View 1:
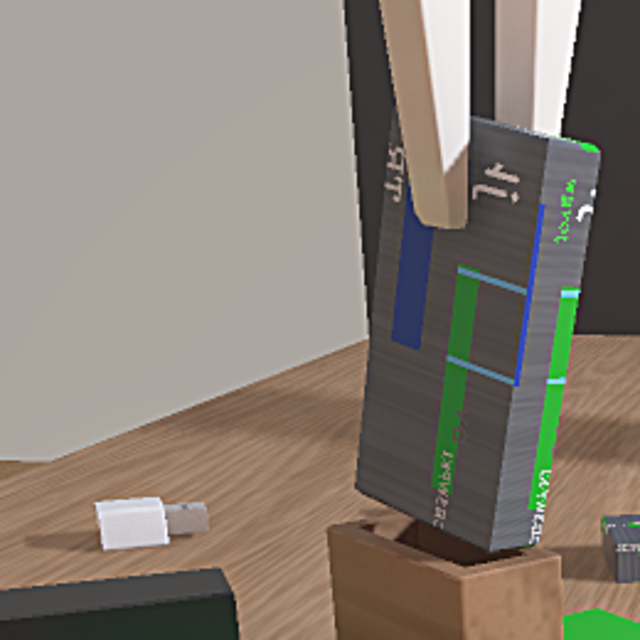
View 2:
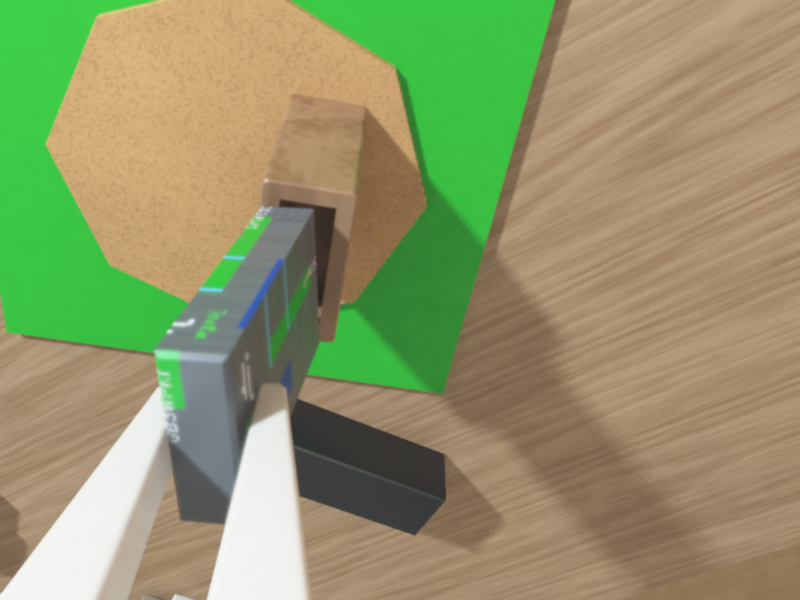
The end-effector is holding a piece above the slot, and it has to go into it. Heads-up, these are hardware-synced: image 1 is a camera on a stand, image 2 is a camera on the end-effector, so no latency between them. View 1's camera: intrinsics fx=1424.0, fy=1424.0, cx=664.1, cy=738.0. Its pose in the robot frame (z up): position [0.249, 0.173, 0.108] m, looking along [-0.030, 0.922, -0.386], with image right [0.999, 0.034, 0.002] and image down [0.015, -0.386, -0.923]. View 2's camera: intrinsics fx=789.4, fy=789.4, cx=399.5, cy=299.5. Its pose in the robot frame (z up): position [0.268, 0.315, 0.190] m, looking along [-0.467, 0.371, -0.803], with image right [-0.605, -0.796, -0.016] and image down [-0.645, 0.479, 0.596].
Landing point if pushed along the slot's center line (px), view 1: (445,538)
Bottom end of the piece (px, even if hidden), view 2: (292,275)
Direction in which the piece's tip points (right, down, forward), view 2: [0.11, -0.45, 0.88]

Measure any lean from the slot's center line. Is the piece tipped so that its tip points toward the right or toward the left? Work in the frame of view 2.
Its tip points toward the right.

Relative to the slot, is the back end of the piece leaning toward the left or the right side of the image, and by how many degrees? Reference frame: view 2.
Toward the left side, 7 degrees

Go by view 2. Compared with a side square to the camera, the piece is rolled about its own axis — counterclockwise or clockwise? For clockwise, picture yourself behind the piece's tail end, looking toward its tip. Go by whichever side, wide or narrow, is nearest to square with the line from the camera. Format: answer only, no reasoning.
Counterclockwise
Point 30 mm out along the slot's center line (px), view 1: (427,345)
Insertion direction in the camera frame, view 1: [0.00, 0.92, 0.39]
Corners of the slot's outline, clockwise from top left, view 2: (279,199), (336,208), (318,329), (267,321)
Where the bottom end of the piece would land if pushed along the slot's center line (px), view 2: (294,267)

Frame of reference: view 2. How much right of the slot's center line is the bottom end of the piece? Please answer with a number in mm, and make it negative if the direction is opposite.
-1.2

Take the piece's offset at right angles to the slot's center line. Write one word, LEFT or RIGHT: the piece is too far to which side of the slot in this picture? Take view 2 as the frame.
LEFT
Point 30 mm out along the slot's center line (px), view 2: (281,359)
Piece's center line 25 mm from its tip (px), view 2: (261,333)
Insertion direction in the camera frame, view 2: [0.02, -0.60, 0.80]

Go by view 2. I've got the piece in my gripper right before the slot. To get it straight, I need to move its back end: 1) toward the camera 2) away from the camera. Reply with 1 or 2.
2

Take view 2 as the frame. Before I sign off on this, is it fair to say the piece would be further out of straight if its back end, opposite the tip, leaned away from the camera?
No
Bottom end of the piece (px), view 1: (444,519)
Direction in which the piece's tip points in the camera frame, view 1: [-0.19, 0.89, 0.41]
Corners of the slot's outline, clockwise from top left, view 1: (356,526), (417,515), (528,554), (464,567)
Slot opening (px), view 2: (300,267)
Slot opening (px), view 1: (439,539)

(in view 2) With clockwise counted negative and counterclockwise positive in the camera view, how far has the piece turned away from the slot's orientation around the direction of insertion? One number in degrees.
+10°

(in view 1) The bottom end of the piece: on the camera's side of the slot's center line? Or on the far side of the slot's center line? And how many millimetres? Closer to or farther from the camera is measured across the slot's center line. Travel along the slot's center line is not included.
0.8 mm to the far side

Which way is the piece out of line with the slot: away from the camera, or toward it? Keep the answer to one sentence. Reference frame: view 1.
It is out of line away from the camera.
